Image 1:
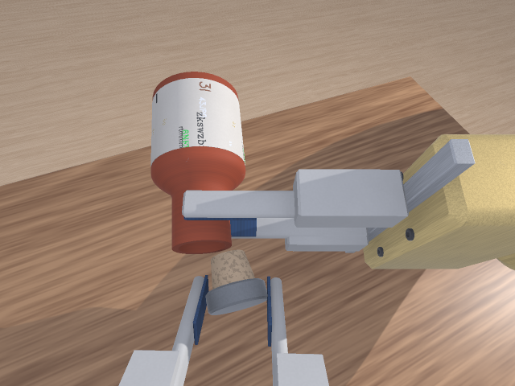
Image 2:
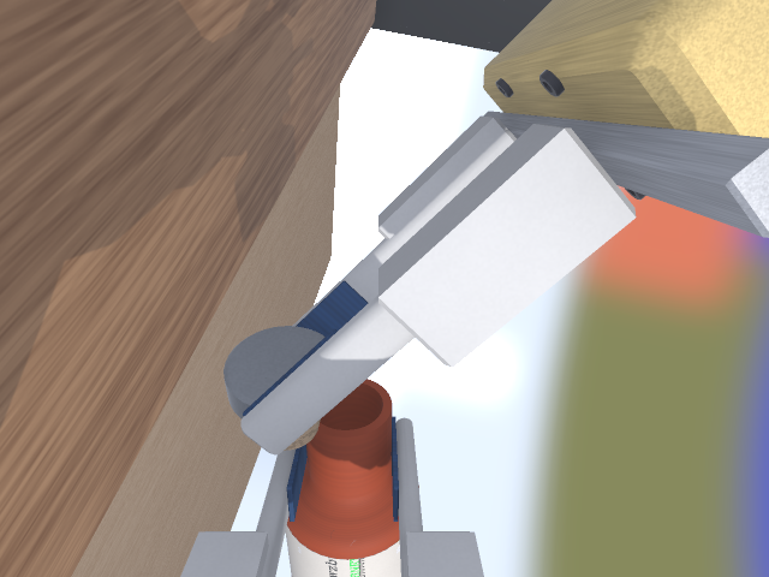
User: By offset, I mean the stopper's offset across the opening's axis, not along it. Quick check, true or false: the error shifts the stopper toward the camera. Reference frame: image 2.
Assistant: True

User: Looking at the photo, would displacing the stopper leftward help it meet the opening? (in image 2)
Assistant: No

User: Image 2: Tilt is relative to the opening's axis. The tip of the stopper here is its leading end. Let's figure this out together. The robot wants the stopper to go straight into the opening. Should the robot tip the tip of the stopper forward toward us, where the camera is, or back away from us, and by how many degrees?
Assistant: Forward toward us, 9 degrees.
